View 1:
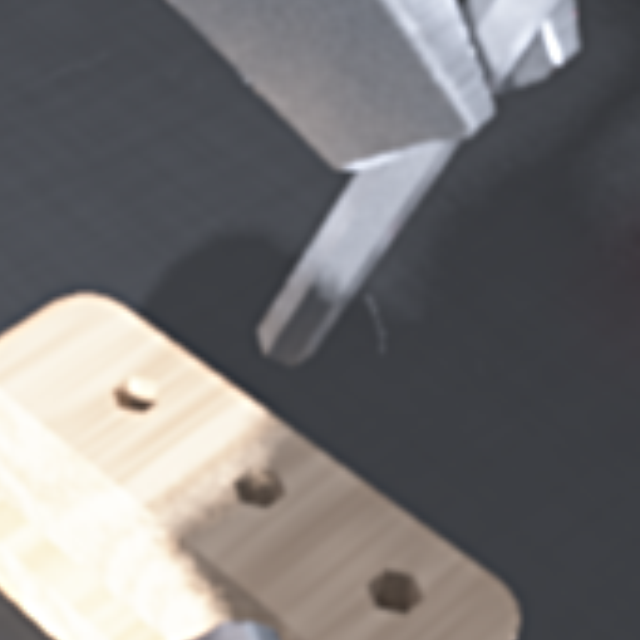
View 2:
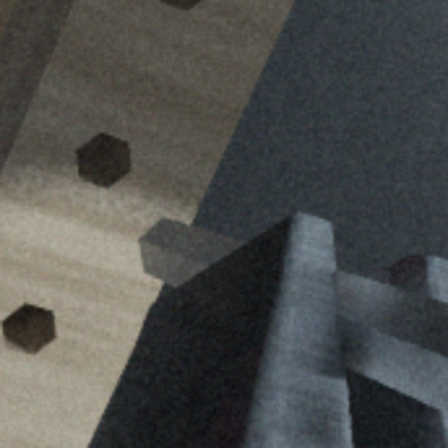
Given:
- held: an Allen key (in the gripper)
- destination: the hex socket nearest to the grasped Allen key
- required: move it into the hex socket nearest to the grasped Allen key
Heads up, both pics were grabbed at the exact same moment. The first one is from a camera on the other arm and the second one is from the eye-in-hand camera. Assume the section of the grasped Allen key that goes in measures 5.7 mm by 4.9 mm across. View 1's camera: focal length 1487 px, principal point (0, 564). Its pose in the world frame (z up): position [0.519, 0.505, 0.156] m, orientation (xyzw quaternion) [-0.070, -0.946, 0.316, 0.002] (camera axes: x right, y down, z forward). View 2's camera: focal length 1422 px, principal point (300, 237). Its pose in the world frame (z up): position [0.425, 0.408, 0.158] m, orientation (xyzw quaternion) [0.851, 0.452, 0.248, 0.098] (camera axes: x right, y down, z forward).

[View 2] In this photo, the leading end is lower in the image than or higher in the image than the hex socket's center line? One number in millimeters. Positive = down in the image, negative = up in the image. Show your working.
Leading end at (167, 249), hex socket at (104, 160)
Gap along the axis ≈ 22.5 mm
Pushed straight in, it lands at (109, 157)
Its miss has a component of 2.5 px up in the image
Scale that way ≈ 9.61 px/mm
Offset = 2.5 / 9.61 = 0.3 mm
Final answer: -0.3

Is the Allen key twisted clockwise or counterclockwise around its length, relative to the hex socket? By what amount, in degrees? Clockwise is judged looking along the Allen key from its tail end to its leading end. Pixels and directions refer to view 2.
1° clockwise

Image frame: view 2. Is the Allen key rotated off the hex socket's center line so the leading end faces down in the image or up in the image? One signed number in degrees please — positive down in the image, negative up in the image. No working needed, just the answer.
17

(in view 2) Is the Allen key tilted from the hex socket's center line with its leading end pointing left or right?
Left
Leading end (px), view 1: (283, 344)
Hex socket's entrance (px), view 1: (259, 487)
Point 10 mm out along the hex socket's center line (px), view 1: (268, 426)
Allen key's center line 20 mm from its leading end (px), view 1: (373, 207)
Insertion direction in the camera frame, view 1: [0.04, 0.60, 0.80]
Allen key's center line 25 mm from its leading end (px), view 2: (267, 287)
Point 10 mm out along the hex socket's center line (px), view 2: (127, 198)
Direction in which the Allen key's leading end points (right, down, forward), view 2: [-0.36, -0.09, 0.93]
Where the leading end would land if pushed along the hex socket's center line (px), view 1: (259, 492)

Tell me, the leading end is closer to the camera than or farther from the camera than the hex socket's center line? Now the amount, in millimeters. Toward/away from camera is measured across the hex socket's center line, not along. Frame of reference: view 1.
0.6 mm closer
